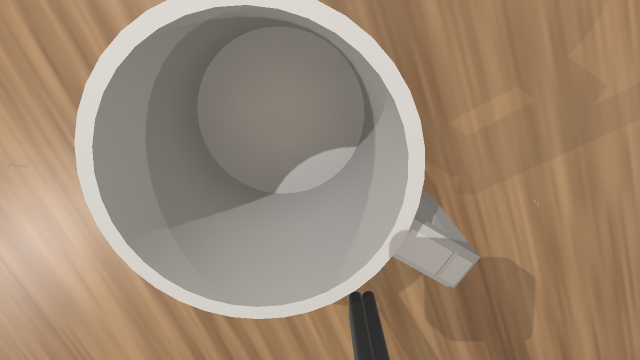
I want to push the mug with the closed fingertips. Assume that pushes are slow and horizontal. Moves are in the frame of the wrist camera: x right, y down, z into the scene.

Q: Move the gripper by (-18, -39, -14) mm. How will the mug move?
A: It slides along with almost no turn.

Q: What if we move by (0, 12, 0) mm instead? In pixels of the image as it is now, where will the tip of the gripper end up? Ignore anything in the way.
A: (361, 341)

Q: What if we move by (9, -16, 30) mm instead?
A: (375, 242)
